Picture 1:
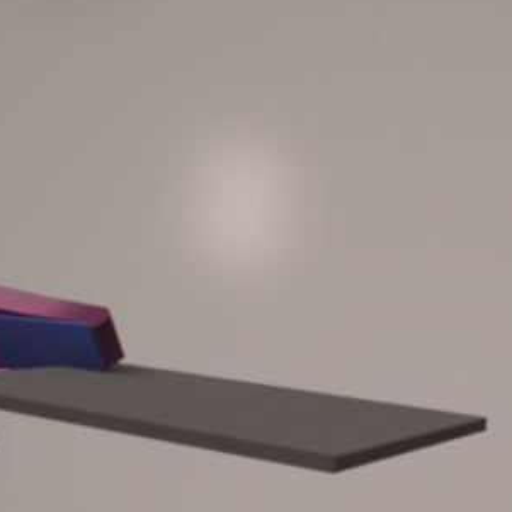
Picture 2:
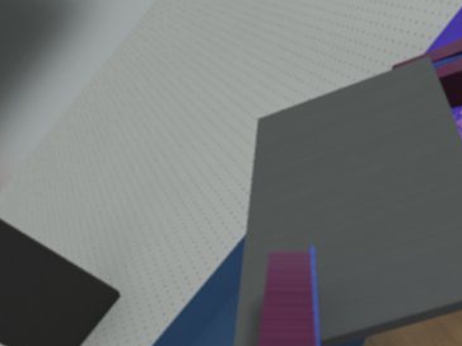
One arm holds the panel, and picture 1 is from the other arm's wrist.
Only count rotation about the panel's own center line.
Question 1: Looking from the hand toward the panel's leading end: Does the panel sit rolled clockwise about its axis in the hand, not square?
No

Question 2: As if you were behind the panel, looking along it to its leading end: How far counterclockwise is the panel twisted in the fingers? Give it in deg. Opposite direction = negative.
23

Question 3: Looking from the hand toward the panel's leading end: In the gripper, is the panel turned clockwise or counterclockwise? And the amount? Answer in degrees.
Counterclockwise, 23°

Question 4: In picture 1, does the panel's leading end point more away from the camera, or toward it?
Toward

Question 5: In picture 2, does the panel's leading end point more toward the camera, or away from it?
Away
